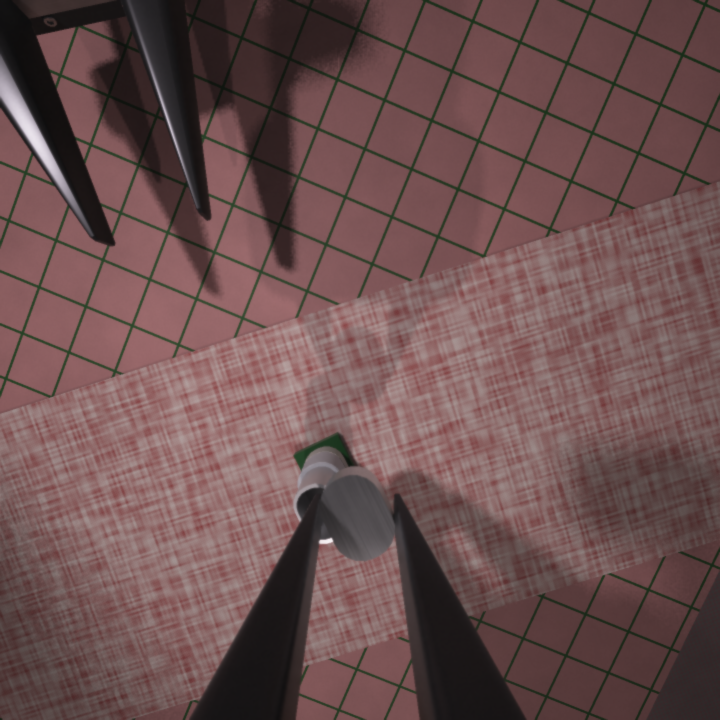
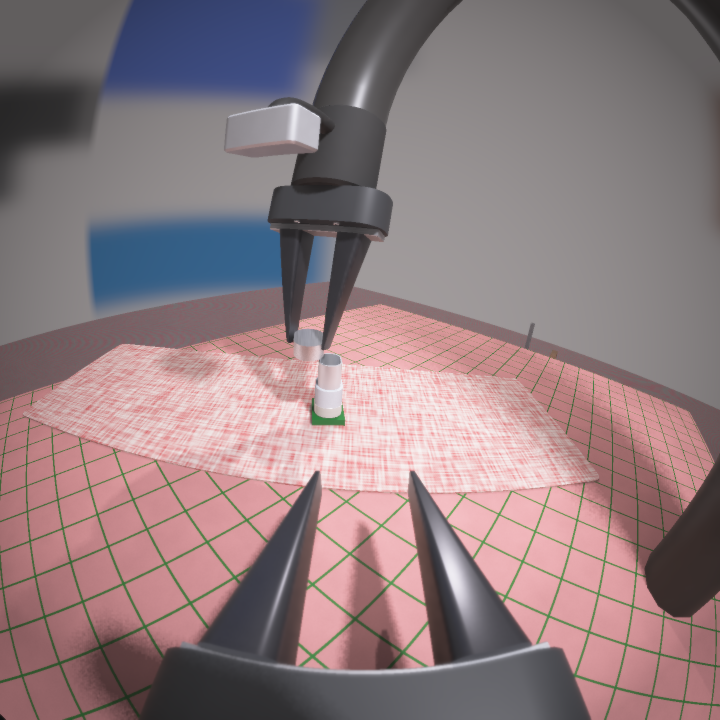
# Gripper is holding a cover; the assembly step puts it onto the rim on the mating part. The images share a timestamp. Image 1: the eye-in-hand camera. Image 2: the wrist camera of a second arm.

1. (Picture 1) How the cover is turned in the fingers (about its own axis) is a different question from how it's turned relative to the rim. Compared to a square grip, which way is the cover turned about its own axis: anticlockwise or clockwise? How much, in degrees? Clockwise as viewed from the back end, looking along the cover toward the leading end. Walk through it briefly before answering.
Across its leading end, its midline runs from (332, 518) to (384, 492)
Square in the fingers, that would run from (329, 504) to (387, 505)
So it's rolled about 27° anticlockwise
Answer: anticlockwise, 27°

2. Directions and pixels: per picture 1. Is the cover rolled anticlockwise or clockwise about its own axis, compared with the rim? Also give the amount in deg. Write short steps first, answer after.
Across its leading end, its midline runs from (332, 518) to (384, 492)
Matched to the rim, that would run from (332, 517) to (385, 492)
So it's rolled about 1° anticlockwise
Answer: anticlockwise, 1°

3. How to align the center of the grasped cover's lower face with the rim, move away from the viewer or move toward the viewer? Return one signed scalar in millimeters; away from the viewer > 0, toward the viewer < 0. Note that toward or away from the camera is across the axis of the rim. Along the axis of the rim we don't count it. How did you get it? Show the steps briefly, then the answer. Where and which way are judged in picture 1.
Picture 1: leading end at (358, 505), rim at (319, 513)
Picture 2: leading end at (308, 351), rim at (330, 359)
Let g be the gap along the axis, d the offset away from picture 1's camera, and s the offset to the right in picture 1
s ≈ 16.8 mm
In picture 1 it looks -6.7 mm out along the axis: 0.46 g + 0.88 d - 0.09 s = -6.7
In picture 2 it looks 5.8 mm out along the axis: 0.92 g + 0.35 d + 0.19 s = 5.8
Solving: g = 6.3 mm, d = -9.2 mm
Answer: 9.2

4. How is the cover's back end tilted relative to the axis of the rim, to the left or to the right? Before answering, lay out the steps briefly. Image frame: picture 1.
Leading end at (358, 505)
10 mm back along its center line: (357, 514)
If it were straight, that would be at (358, 516)
The difference has a component of 1.4 px to the left
At about 2.44 px/mm, that's 1.4 / 2.44 = 0.6 mm
Its back end leans asin(0.6 / 10) = 3° that way, so its leading end points to the right
Answer: left

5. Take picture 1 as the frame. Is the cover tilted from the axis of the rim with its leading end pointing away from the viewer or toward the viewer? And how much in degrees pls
away, 5°
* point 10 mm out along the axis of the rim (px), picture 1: (317, 525)
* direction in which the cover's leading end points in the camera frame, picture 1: [0.05, 0.04, 1.00]
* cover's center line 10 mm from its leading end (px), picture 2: (308, 341)
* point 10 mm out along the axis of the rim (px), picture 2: (330, 348)
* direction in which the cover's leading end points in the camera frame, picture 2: [-0.11, 0.87, 0.47]
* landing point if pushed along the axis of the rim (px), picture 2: (308, 358)
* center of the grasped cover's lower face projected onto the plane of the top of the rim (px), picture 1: (358, 498)

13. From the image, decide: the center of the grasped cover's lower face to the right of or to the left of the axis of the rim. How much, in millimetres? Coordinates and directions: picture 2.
left, 19.1 mm
